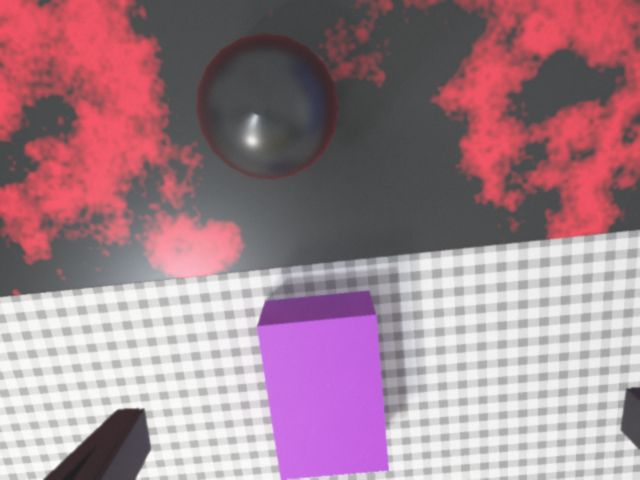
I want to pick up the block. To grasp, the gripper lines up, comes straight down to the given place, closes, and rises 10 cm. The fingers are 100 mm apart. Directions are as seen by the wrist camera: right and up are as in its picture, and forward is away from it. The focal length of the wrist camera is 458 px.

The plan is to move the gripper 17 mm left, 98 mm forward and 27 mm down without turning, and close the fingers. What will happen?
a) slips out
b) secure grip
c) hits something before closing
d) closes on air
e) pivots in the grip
d

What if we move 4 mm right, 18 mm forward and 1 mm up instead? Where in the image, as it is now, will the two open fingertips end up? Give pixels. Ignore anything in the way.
[192, 396] and [593, 379]

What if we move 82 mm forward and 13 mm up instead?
[226, 309] and [483, 298]
